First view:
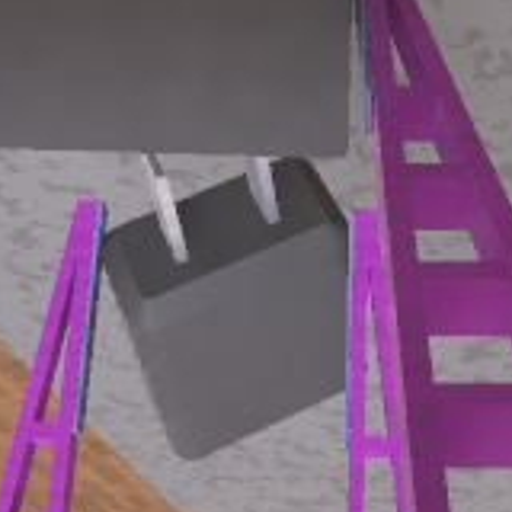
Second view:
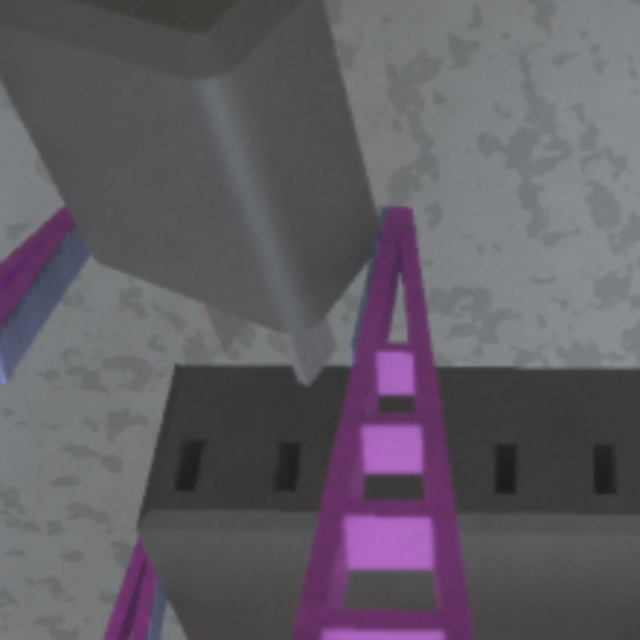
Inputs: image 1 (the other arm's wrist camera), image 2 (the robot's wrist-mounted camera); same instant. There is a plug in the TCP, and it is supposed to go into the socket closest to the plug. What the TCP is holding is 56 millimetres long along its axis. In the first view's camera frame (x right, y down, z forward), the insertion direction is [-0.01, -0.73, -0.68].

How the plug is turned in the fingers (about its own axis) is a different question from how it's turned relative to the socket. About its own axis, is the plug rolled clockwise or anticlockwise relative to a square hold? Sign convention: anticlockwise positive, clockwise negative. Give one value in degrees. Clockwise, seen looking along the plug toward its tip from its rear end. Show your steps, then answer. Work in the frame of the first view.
Across its tip, its midline runs from (146, 163) to (253, 119)
Square in the fingers, that would run from (143, 143) to (258, 139)
So it's rolled about 27° clockwise
Answer: -27
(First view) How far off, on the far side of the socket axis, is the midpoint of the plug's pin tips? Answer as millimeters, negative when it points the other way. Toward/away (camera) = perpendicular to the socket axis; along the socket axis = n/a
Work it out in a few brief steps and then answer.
The first view: tip at (200, 141), socket at (241, 105)
The second view: tip at (276, 349), socket at (238, 463)
Let g be the gap along the axis, d the offset away from the first view's camera, and s the offset to the right in the first view
s ≈ -5.0 mm
In the first view it looks 4.1 mm out along the axis: 0.67 g - 0.74 d - 0.02 s = 4.1
In the second view it looks 11.8 mm out along the axis: 0.56 g + 0.7 d + 0.44 s = 11.8
Solving: g = 14.9 mm, d = 8.1 mm
Answer: +8.1
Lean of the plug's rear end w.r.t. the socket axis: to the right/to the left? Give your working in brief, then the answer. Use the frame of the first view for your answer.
Tip at (200, 141)
50 mm back along its center line: (253, 362)
If it were straight, that would be at (221, 363)
The difference has a component of 31.3 px to the right
At about 6.8 px/mm, that's 31.3 / 6.8 = 4.6 mm
Its rear end leans asin(4.6 / 50) = 5° that way, so its tip points to the left
Answer: Right
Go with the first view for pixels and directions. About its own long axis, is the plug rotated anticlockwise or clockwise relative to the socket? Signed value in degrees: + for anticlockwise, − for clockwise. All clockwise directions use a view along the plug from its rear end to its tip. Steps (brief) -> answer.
Across its tip, its midline runs from (146, 163) to (253, 119)
Matched to the socket, that would run from (143, 143) to (258, 139)
So it's rolled about 27° clockwise
Answer: -27
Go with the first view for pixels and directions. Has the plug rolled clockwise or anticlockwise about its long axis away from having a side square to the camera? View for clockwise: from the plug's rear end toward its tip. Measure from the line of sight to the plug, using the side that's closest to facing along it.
Clockwise
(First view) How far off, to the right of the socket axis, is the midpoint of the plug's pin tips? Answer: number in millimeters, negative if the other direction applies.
-5.0
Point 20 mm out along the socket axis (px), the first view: (248, 217)
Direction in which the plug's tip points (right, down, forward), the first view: [-0.11, -0.73, -0.68]
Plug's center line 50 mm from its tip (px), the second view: (148, 17)
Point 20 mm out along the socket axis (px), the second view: (208, 371)
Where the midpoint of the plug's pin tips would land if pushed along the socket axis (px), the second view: (292, 418)
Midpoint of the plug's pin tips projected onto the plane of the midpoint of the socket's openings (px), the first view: (192, 56)
